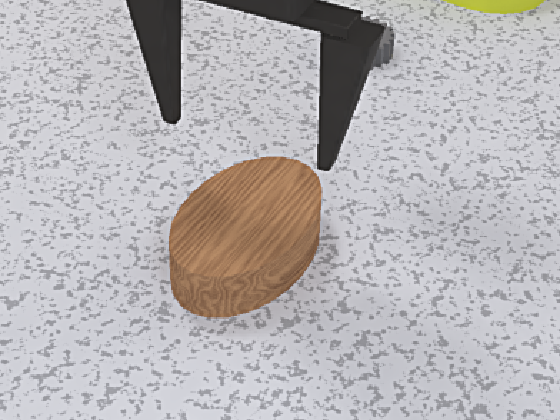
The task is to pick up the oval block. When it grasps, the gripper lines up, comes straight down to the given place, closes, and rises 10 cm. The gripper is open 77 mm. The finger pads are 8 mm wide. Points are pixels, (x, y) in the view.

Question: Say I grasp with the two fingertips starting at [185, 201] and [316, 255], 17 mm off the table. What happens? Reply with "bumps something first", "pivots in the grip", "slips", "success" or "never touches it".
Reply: success
